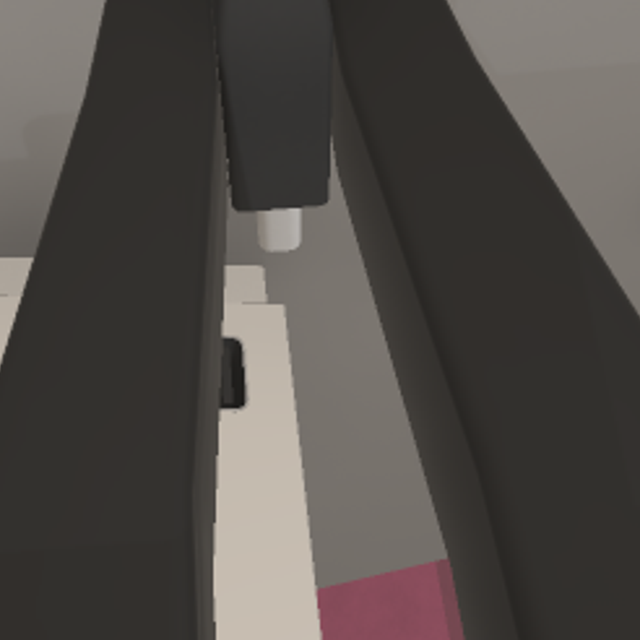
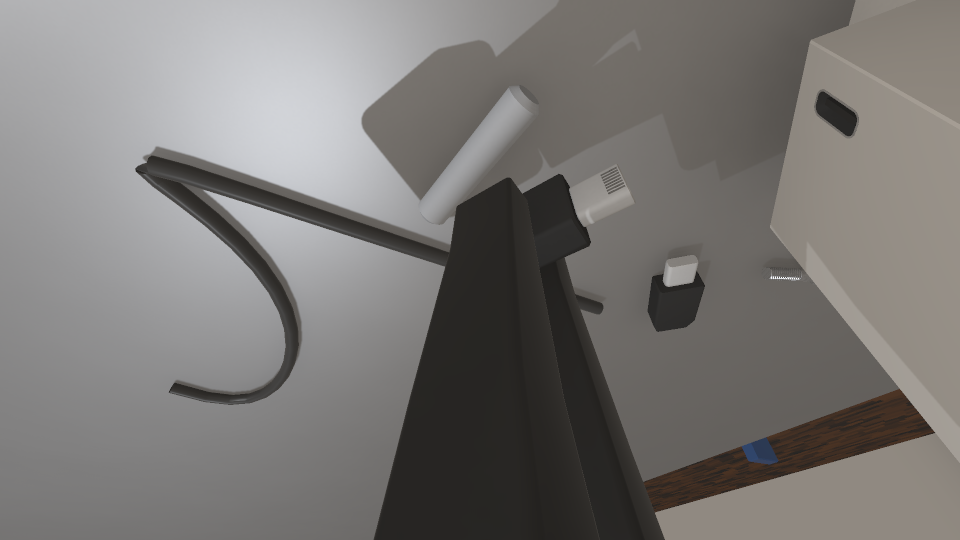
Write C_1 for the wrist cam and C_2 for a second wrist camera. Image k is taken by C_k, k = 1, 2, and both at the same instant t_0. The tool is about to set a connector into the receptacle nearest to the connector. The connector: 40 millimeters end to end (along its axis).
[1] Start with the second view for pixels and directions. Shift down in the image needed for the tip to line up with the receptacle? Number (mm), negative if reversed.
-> -0.1
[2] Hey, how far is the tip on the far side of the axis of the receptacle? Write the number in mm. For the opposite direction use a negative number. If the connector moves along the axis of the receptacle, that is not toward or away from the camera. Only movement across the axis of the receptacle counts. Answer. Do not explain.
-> 0.0
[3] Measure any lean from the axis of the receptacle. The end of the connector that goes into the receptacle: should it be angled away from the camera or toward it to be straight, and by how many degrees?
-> Away from the camera, 8.2°
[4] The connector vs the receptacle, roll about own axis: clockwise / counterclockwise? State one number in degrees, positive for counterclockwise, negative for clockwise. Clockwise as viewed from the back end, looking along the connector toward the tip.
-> 0.0
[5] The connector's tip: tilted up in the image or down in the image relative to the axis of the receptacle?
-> up
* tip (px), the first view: (276, 212)
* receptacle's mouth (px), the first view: (227, 372)
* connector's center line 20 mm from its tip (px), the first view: (271, 88)
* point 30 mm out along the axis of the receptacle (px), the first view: (265, 250)
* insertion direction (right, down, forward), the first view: [-0.12, 0.65, 0.75]
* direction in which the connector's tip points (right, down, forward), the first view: [0.09, 0.66, 0.75]
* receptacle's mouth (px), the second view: (835, 113)
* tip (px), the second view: (626, 182)
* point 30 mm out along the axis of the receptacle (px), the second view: (663, 170)
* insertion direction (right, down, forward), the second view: [0.93, -0.28, -0.25]
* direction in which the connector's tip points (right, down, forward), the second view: [0.83, -0.39, -0.39]
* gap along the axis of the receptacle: 37.4 mm
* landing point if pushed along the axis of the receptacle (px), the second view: (835, 113)
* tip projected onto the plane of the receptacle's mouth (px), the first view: (227, 372)
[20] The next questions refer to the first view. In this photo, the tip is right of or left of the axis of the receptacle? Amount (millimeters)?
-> 0.0 mm
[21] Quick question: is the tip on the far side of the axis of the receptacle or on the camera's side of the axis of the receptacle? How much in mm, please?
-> 0.0 mm
